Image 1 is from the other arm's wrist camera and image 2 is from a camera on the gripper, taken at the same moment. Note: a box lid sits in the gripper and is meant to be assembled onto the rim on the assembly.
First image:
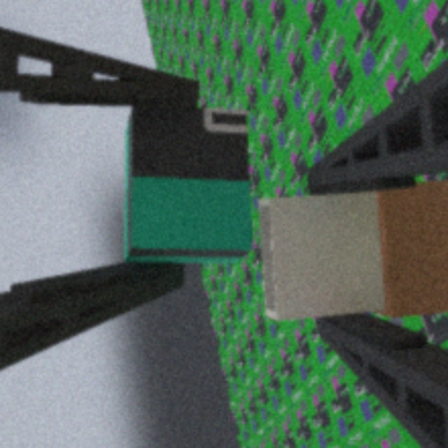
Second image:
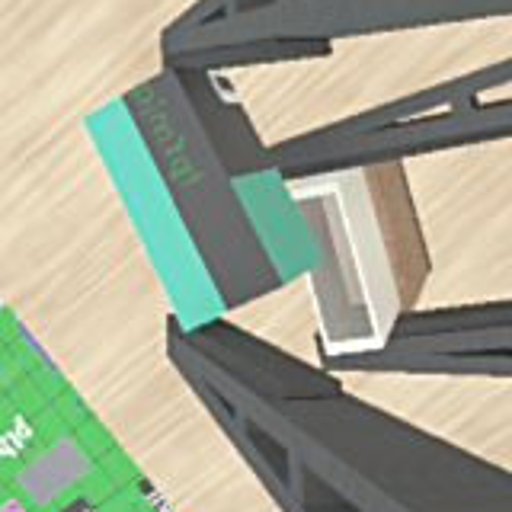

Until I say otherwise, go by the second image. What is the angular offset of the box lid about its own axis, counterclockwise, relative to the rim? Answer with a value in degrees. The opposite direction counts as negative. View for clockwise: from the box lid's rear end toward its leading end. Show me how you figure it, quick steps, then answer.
Across its leading end, its midline runs from [184, 93] to [281, 280]
Matched to the rim, that would run from [207, 84] to [256, 288]
So it's rolled about 14° counterclockwise
=> 14
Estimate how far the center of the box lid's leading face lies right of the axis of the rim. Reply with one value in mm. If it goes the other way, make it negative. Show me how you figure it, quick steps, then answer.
Leading end at [231, 184], rim at [332, 268]
Gap along the axis ≈ 1.5 mm
Pushed straight on, it lands at [234, 182]
Its miss has a component of 98.9 px left
Scale that way ≈ 7.37 px/mm
Offset = 98.9 / 7.37 = 13.4 mm
=> -13.4
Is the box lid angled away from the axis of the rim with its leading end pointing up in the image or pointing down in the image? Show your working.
Leading end at [231, 184]
20 mm back along its center line: [185, 195]
If it were straight, that would be at [190, 210]
The difference has a component of 13.9 px up in the image
At about 8.09 px/mm, that's 13.9 / 8.09 = 1.7 mm
Its rear end leans asin(1.7 / 20) = 5° that way, so its leading end points down in the image
=> Down
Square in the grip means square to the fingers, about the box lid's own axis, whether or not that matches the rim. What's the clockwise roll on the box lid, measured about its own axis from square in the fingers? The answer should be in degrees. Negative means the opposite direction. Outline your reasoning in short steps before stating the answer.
Across its leading end, its midline runs from [184, 93] to [281, 280]
Square in the fingers, that would run from [229, 81] to [234, 289]
So it's rolled about 27° counterclockwise
=> -27
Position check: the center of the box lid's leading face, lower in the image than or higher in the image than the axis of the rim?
Higher
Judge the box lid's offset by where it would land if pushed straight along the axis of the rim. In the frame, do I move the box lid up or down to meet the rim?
down
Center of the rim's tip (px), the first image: [267, 258]
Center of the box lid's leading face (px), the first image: [241, 187]
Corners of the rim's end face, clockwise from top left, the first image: [258, 199], [269, 198], [277, 320], [265, 315]
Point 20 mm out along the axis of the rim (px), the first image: [163, 266]
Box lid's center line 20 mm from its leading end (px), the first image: [144, 183]
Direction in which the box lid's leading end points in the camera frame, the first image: [0.98, 0.04, 0.21]
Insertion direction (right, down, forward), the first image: [0.97, -0.05, 0.22]
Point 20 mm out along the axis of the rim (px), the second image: [303, 306]
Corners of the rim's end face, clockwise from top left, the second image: [283, 192], [336, 181], [382, 347], [327, 354]
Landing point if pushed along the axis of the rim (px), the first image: [248, 187]
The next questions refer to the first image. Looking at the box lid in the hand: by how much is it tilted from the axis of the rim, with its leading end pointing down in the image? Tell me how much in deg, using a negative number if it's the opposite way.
5
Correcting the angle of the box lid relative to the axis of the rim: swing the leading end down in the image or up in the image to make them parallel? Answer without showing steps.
Up
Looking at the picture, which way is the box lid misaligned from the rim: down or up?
Up
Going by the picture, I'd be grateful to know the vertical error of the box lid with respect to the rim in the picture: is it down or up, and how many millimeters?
Up, 14.1 mm
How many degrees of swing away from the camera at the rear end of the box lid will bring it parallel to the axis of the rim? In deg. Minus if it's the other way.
0
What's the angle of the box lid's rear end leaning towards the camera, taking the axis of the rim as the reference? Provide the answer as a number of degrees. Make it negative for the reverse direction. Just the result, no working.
0
